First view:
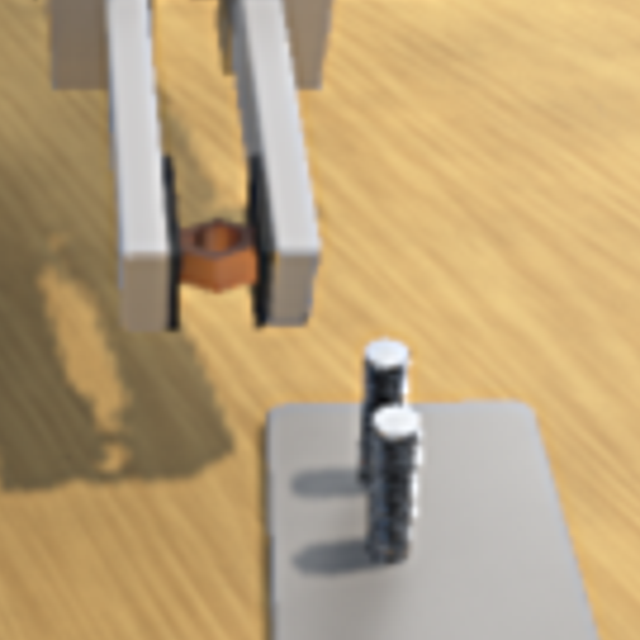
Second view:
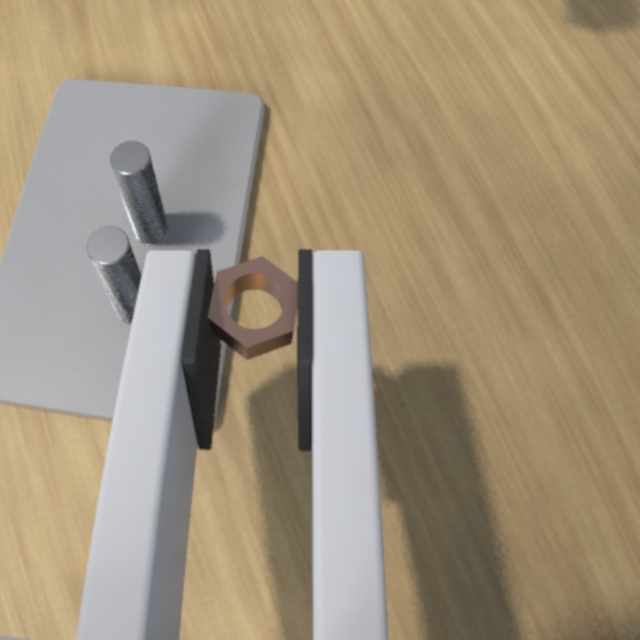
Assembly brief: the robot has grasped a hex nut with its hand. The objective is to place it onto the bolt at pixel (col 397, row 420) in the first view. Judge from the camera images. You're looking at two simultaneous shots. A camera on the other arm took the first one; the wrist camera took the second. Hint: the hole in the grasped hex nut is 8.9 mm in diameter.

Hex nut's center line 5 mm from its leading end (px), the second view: [254, 304]
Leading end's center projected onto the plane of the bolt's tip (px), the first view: [220, 309]
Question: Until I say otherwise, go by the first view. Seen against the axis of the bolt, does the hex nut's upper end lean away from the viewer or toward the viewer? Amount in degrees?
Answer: Away, 2°
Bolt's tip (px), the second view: [129, 156]
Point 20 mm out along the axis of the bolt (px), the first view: [405, 316]
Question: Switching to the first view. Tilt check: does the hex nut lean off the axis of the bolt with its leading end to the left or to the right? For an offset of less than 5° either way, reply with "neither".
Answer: neither
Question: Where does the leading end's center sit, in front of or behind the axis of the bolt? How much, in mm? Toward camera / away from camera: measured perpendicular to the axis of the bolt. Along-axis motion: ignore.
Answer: Behind, 30.4 mm
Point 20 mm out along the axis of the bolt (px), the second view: [111, 90]
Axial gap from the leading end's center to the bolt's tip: 7.6 mm
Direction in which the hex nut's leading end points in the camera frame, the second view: [-0.07, 0.41, 0.91]
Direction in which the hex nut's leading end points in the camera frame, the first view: [0.00, 0.81, 0.58]
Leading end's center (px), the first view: [219, 273]
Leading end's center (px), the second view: [254, 316]
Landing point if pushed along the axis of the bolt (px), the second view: [255, 333]
